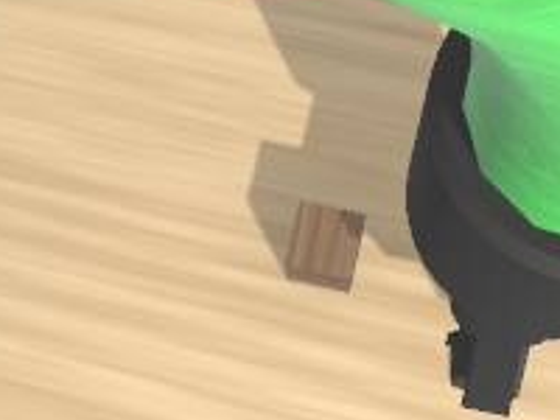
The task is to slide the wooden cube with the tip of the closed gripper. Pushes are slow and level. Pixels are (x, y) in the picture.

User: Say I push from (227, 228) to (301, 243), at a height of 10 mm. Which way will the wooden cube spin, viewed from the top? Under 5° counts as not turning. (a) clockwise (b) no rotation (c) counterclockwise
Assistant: b
